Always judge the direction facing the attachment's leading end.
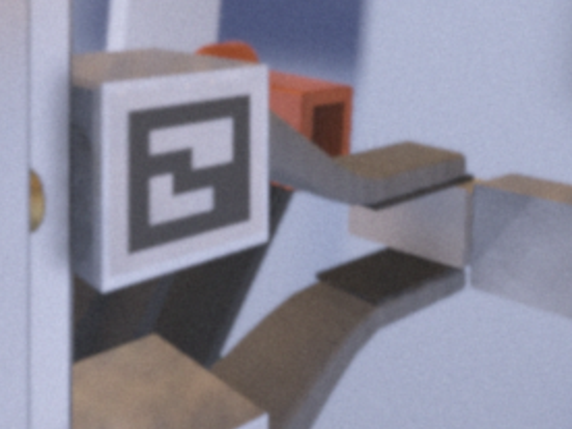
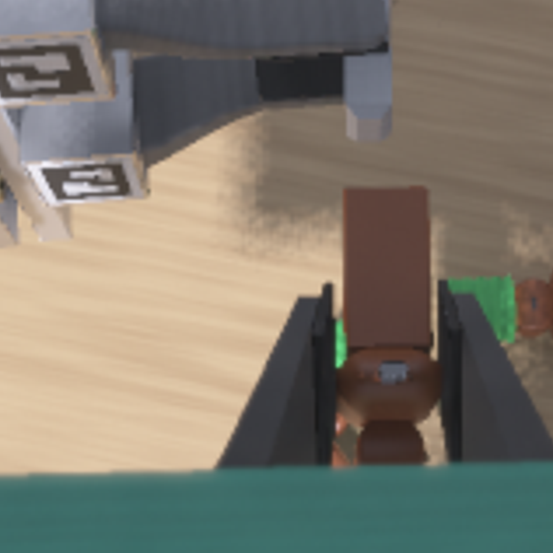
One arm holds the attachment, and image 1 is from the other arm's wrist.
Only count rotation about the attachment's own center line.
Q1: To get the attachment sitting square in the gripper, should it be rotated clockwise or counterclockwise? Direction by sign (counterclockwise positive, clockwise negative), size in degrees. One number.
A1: -3
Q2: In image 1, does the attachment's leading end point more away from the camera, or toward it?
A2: Toward
